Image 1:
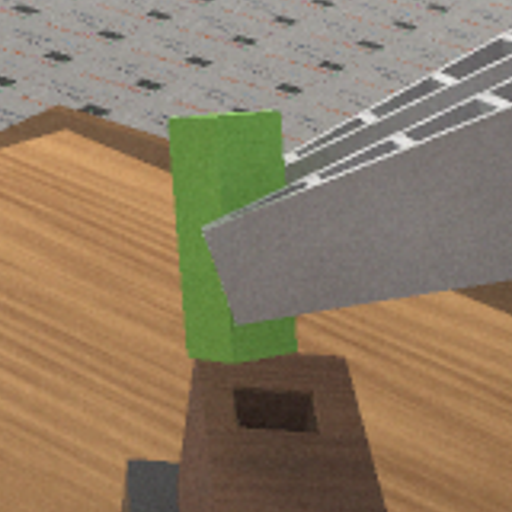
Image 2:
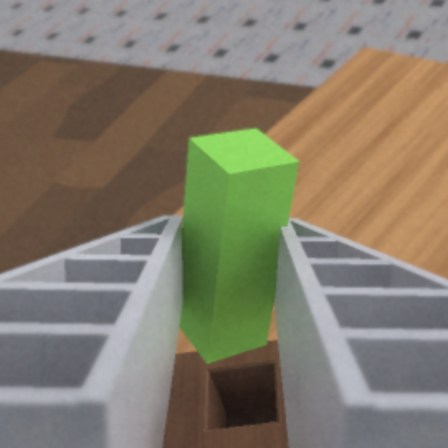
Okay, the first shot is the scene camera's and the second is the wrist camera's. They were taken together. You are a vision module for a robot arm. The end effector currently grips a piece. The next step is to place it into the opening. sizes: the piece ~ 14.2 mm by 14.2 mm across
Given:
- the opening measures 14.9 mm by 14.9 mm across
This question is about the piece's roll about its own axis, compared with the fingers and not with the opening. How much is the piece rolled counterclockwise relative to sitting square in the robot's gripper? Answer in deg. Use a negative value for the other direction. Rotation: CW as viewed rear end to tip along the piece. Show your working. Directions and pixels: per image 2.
Across its tip, its midline runs from (190, 342) to (248, 324)
Square in the fingers, that would run from (186, 330) to (253, 336)
So it's rolled about 31° counterclockwise
So: +31
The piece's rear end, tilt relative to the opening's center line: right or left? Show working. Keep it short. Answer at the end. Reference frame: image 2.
Tip at (220, 333)
30 mm back along its center line: (235, 211)
If it were straight, that would be at (181, 230)
The difference has a component of 58.8 px right
At about 5.42 px/mm, that's 58.8 / 5.42 = 10.8 mm
Its rear end leans asin(10.8 / 30) = 21° that way, so its tip points left
So: Right
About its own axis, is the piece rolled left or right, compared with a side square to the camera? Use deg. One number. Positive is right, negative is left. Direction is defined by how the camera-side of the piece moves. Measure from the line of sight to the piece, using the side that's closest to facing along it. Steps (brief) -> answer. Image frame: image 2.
Across its tip, its midline runs from (190, 342) to (248, 324)
Square to the camera, that would run from (186, 329) to (253, 337)
So it's rolled about 34° right
So: +34
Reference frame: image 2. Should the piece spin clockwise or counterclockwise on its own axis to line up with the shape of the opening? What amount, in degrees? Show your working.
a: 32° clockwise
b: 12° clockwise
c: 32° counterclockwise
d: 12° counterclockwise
Across its tip, its midline runs from (190, 342) to (248, 324)
Matched to the opening, that would run from (186, 330) to (253, 336)
So it's rolled about 32° counterclockwise
So: a
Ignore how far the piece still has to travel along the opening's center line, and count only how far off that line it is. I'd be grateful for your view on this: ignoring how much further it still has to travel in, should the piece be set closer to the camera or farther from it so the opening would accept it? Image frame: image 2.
closer
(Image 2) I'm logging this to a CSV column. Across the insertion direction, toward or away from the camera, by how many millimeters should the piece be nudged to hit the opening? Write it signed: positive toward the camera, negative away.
8.3
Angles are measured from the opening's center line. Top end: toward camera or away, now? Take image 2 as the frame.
away
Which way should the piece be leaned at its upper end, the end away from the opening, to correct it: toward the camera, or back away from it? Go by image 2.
Toward the camera
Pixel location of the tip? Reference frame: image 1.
(242, 354)
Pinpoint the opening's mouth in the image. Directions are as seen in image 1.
(276, 409)
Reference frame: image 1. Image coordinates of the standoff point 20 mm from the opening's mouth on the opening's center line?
(292, 312)
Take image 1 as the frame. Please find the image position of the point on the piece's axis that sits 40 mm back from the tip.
(224, 129)
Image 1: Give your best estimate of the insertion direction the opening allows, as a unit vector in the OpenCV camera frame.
[-0.15, 0.86, 0.48]
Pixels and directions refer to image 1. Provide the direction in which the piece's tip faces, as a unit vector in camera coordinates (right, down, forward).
[0.07, 0.98, 0.20]
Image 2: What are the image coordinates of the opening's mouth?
(241, 394)
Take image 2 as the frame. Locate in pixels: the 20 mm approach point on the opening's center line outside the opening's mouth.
(218, 337)
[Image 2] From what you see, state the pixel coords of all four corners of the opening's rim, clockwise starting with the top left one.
(208, 370), (273, 361), (276, 420), (206, 429)
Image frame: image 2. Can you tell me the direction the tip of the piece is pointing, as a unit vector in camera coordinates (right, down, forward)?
[-0.11, 0.81, 0.57]
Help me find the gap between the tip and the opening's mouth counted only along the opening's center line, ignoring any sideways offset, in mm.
11.6 mm
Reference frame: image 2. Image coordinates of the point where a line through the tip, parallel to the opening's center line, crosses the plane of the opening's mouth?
(232, 365)
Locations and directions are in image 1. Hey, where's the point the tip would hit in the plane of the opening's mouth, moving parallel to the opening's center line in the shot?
(233, 410)
